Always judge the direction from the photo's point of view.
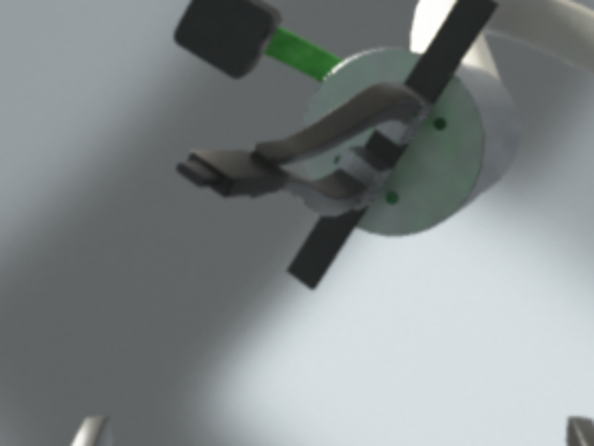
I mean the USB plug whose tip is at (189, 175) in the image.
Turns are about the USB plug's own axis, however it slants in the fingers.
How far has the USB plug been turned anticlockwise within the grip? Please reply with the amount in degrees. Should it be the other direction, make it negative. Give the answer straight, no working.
4
